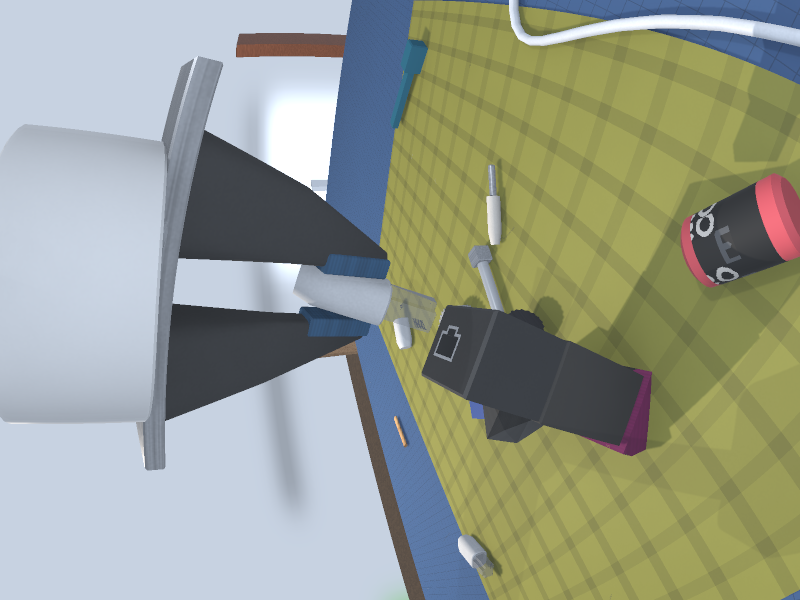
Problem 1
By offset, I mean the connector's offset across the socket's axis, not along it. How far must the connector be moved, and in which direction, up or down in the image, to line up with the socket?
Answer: 6.5 mm down
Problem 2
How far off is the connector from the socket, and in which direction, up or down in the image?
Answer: 6.5 mm up
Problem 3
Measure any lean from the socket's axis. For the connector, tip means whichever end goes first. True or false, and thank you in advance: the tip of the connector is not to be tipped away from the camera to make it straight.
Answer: False
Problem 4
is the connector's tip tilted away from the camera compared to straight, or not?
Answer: no
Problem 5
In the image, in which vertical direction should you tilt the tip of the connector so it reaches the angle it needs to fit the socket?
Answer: Down
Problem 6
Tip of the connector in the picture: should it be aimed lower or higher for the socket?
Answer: lower
